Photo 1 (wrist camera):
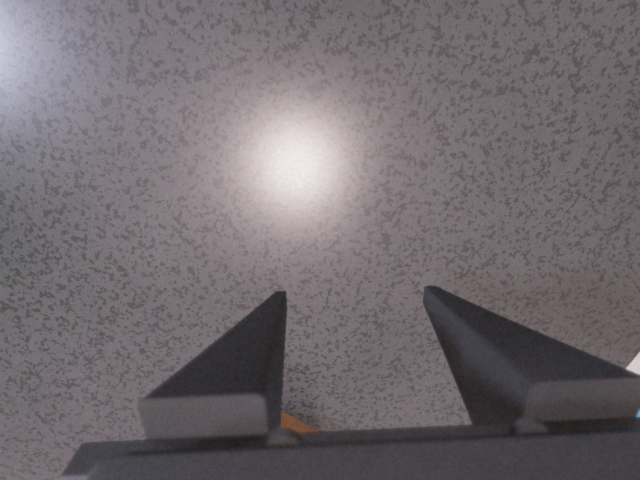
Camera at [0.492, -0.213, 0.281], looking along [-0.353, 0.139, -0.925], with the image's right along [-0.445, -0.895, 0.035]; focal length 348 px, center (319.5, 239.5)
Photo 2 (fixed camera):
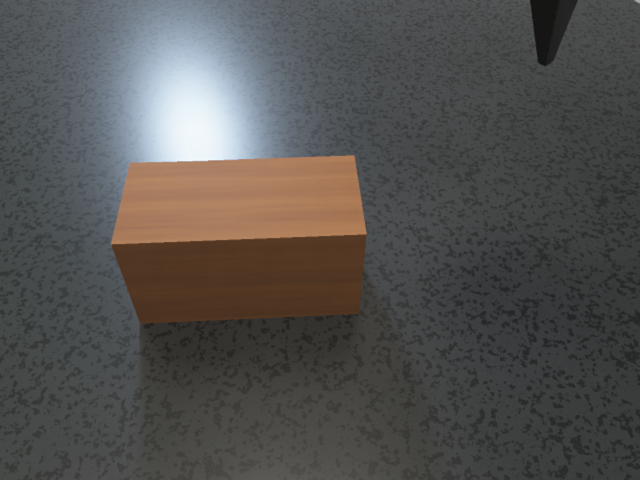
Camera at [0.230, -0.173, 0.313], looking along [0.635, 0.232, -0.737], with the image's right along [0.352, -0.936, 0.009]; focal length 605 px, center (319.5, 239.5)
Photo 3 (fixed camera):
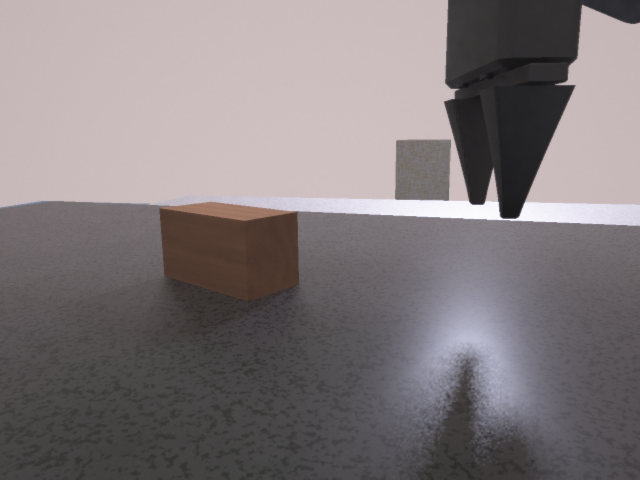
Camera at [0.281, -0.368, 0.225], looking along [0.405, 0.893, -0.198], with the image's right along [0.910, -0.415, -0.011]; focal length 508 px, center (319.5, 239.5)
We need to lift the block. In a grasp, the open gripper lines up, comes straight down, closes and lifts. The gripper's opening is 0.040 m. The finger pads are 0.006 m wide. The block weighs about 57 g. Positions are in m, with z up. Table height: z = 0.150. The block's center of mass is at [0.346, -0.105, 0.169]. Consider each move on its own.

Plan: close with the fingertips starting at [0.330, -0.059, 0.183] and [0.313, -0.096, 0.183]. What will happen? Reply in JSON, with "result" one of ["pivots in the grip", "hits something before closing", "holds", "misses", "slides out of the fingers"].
{"result": "slides out of the fingers"}

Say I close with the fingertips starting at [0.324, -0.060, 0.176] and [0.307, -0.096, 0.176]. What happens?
A finger catches its edge, and pushes it aside.
